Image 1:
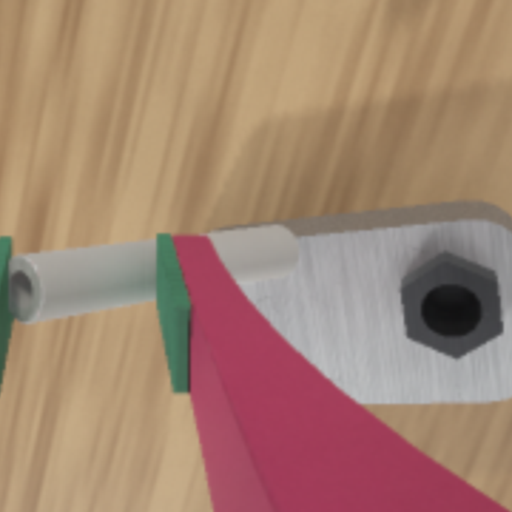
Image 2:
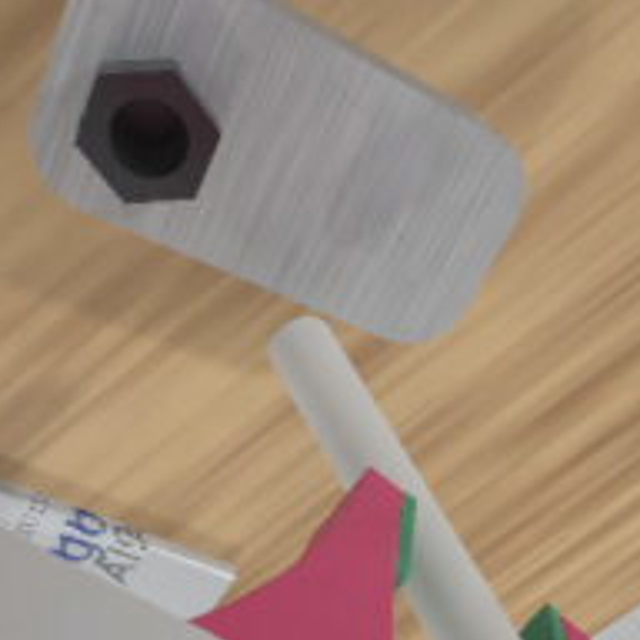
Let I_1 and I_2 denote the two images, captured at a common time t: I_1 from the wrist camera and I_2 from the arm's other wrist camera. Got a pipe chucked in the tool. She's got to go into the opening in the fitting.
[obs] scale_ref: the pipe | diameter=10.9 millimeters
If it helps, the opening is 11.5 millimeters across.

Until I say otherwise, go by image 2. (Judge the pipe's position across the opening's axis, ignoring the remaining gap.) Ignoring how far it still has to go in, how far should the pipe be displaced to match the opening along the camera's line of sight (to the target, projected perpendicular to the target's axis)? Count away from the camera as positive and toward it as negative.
-31.7 mm
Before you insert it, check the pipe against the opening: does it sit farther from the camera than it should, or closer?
Farther
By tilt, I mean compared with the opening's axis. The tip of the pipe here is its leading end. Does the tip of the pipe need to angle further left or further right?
Further right
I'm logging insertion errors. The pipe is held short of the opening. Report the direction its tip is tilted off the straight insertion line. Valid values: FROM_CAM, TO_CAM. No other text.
TO_CAM
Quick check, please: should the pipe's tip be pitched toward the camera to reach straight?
No
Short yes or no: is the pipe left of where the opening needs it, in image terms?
No
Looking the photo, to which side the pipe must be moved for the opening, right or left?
Left
